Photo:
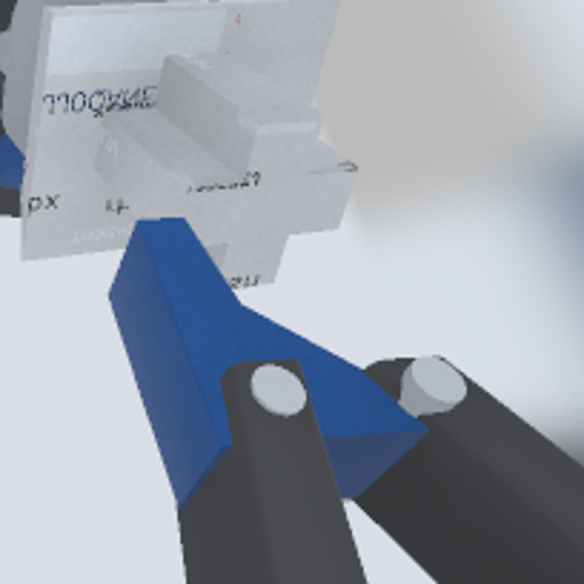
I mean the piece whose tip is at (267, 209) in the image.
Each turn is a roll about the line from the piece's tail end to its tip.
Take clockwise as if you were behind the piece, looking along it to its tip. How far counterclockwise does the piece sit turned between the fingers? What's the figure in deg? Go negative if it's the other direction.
-16
